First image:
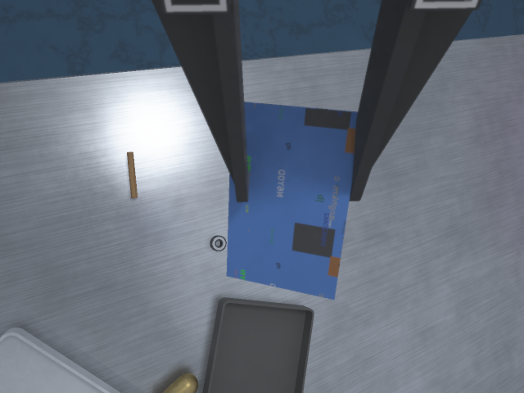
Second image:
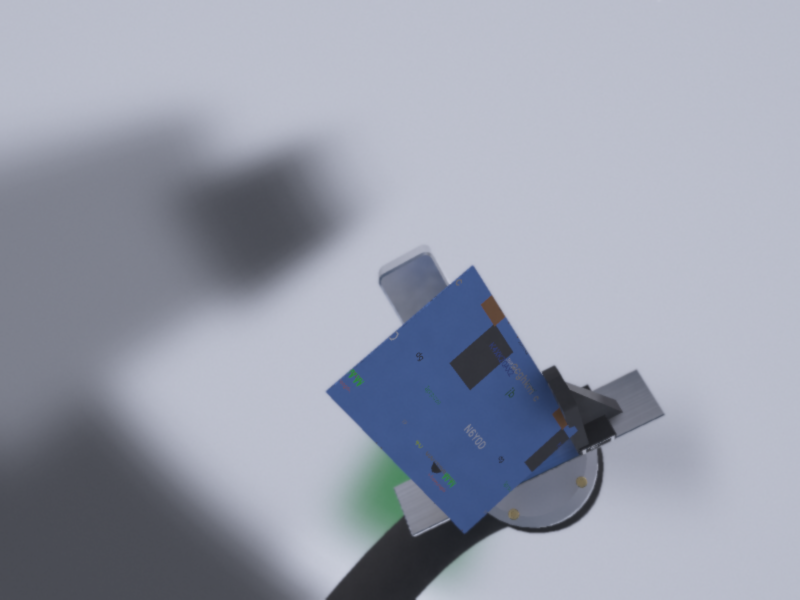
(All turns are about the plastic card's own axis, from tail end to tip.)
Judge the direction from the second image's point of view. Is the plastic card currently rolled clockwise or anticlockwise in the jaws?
Anticlockwise
